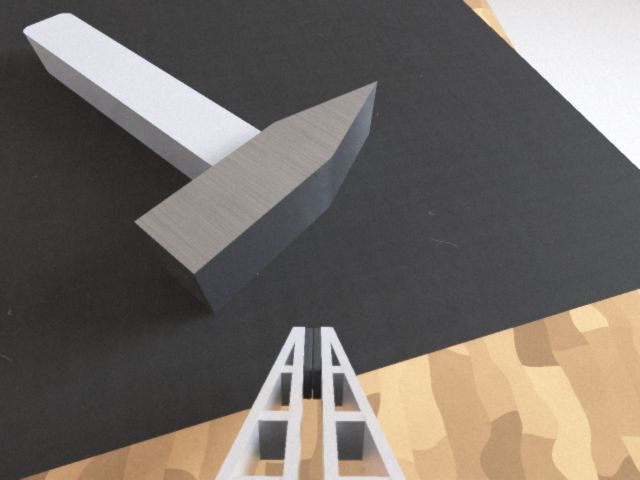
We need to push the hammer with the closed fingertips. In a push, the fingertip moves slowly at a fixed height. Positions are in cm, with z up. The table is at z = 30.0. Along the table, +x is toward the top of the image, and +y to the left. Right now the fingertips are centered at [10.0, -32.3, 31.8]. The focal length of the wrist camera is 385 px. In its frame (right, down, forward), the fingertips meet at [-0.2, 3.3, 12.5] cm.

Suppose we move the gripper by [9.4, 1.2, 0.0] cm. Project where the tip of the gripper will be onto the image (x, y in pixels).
[289, 142]

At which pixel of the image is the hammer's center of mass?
[257, 183]

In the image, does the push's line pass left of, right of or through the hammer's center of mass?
Right of it

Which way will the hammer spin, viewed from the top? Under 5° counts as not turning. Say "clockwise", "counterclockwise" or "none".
counterclockwise

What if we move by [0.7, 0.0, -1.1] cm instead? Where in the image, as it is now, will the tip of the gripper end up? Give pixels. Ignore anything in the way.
[312, 333]
